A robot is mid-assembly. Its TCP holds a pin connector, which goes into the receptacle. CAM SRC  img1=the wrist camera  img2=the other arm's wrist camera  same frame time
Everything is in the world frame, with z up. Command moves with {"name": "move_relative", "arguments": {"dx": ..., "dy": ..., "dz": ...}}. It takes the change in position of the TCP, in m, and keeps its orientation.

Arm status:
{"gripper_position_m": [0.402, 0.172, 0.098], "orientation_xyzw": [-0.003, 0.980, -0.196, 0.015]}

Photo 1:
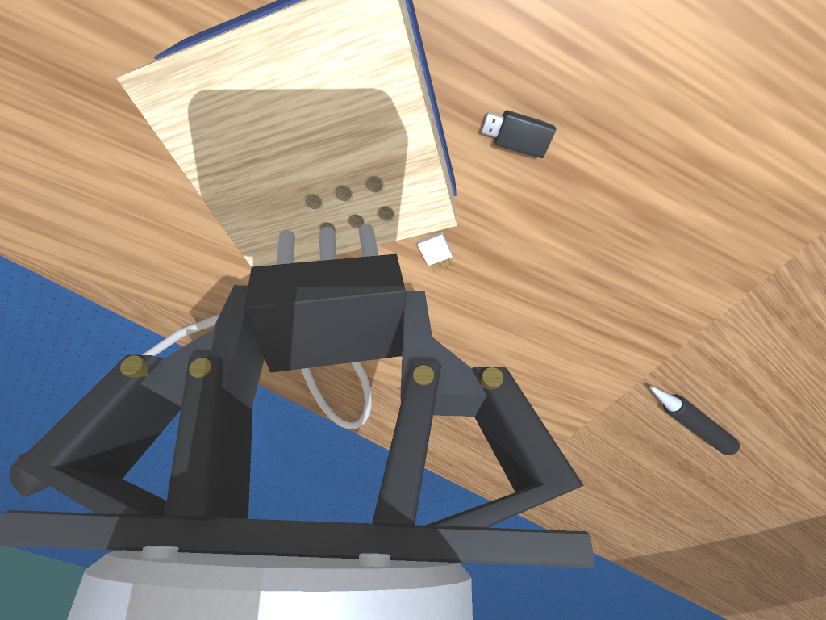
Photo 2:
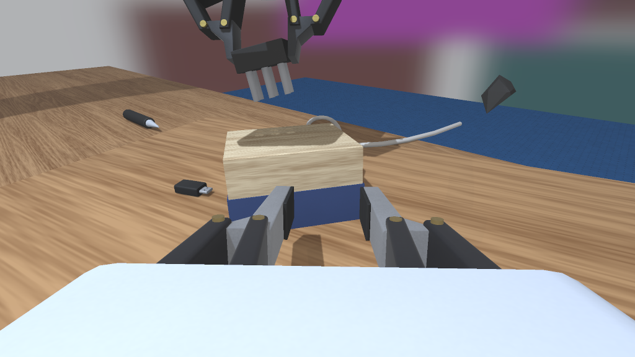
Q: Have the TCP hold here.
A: {"name": "move_relative", "arguments": {"dx": 0.000, "dy": 0.000, "dz": 0.000}}
